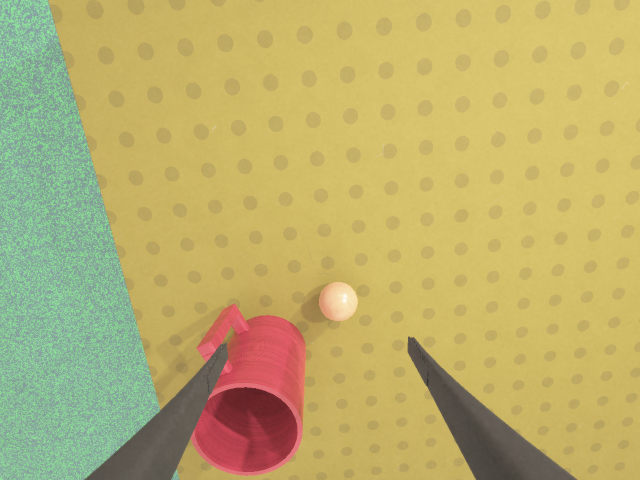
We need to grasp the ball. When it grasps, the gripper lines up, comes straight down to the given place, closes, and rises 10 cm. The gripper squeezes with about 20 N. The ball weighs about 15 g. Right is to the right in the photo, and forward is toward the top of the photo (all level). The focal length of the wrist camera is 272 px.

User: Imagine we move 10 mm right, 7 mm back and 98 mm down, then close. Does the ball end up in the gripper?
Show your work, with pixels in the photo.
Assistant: Open fingertips: (271, 292) and (381, 288)
Their height above the table: 22 mm
Way in: clear.
The fingers overlap it by 12 mm from their tips.
They meet a corner or a slope.
That's too steep for friction to hold.
Answer: No.
